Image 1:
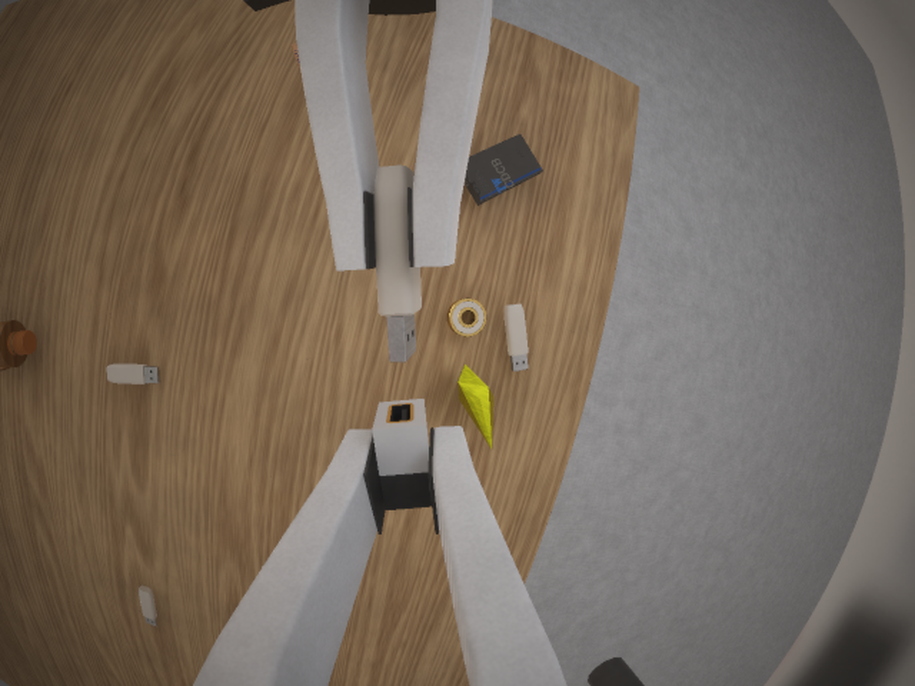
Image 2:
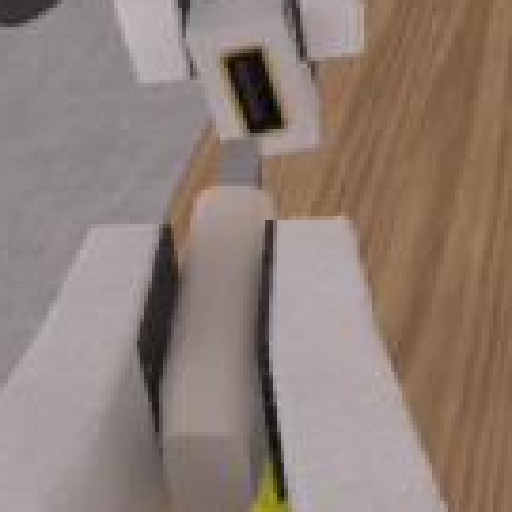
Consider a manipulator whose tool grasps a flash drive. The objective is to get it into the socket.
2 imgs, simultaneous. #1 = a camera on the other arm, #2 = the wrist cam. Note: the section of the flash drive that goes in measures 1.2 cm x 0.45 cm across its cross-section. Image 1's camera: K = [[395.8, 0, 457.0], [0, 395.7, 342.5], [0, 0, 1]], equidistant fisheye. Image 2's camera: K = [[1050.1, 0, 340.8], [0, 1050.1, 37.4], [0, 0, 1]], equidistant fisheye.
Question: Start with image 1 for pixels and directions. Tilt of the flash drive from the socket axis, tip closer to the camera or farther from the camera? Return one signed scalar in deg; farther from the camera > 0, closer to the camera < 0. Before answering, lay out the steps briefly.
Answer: If it were straight, the flash drive would be seen about 78° from end-on
It's seen about 75° from end-on
Its back end leans 78 - 75 = 3° closer to the camera, so its tip points farther from the camera
So: 3
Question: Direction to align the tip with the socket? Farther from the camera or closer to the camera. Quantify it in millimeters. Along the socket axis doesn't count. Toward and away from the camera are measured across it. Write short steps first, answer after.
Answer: Image 1: tip at [403, 356], socket at [400, 412]
Image 2: tip at [244, 179], socket at [254, 92]
Let g be the gap along the axis, d the offset away from image 1's camera, and s the offset to the right in image 1
s ≈ 2.4 mm
In image 1 it looks 14.8 mm out along the axis: 0.94 g + 0.34 d = 14.8
In image 2 it looks 10.8 mm out along the axis: 0.51 g + 0.81 d + 0.3 s = 10.8
Solving: g = 14.6 mm, d = 3.3 mm
So: closer, 3.3 mm
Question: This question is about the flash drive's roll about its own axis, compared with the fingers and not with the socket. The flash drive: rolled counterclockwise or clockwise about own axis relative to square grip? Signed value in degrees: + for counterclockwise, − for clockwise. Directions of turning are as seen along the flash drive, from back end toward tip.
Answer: -3
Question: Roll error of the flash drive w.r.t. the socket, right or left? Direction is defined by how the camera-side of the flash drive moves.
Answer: left
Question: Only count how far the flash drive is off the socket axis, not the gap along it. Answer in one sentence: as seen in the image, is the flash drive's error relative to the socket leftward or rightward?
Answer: Its error is rightward.
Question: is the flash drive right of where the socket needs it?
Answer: yes
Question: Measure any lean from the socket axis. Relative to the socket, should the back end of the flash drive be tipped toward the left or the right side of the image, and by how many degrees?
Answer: Toward the left side, 2 degrees
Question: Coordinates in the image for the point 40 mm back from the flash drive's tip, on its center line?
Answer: [396, 203]
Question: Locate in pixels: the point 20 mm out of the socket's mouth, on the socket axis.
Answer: [392, 339]
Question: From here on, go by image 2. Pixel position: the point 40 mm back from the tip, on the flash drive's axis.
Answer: [216, 408]
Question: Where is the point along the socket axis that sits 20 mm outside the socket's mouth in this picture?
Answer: [253, 178]
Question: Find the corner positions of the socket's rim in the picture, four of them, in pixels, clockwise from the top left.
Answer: [223, 57], [260, 48], [285, 126], [249, 135]
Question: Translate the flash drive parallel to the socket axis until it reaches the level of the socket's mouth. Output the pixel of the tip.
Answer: [246, 117]
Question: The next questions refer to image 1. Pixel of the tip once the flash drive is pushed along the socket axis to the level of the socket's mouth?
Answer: [408, 407]
